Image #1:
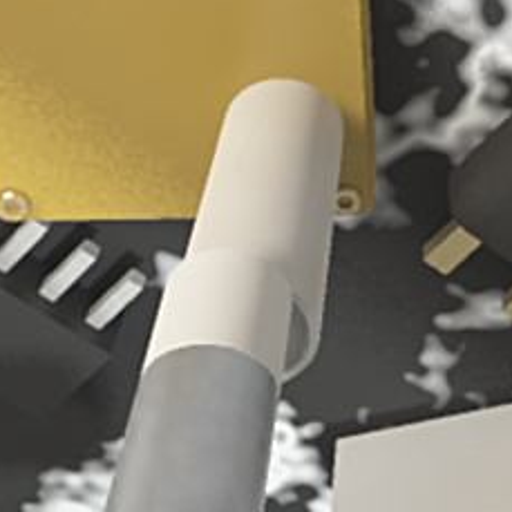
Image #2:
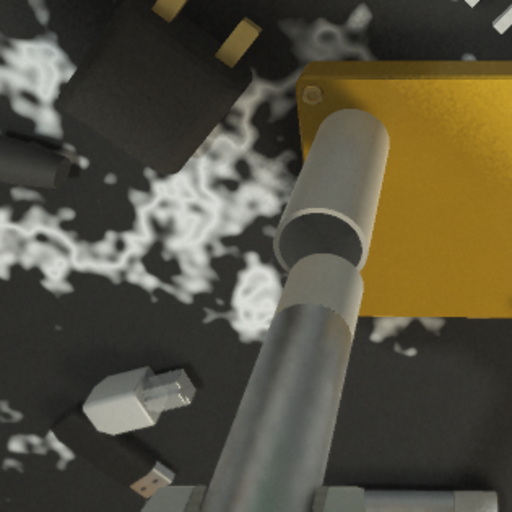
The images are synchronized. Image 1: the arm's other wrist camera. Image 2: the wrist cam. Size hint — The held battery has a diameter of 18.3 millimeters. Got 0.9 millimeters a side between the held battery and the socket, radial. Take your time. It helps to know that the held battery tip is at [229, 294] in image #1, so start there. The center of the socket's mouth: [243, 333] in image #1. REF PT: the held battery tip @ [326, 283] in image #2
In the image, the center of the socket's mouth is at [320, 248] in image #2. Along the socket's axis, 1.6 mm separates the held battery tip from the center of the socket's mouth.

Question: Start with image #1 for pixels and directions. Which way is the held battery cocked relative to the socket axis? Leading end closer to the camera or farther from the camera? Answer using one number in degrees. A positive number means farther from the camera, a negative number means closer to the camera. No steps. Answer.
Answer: -1
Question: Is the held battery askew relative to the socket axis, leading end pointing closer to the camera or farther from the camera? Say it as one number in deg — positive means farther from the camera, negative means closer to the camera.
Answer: -1
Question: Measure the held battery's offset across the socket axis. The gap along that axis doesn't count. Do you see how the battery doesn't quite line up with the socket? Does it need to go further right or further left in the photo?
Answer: It needs to go further right.
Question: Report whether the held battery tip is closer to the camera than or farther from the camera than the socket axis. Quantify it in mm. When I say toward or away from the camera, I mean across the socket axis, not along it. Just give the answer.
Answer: Closer, 8.7 mm
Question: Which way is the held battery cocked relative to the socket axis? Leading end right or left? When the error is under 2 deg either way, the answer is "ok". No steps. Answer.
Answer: ok
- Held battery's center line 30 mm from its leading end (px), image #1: [192, 472]
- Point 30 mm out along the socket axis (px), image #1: [208, 508]
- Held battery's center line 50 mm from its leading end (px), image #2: [271, 469]
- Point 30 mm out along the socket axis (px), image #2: [292, 341]
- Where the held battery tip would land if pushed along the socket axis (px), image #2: [327, 279]
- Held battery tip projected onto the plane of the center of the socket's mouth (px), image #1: [231, 287]
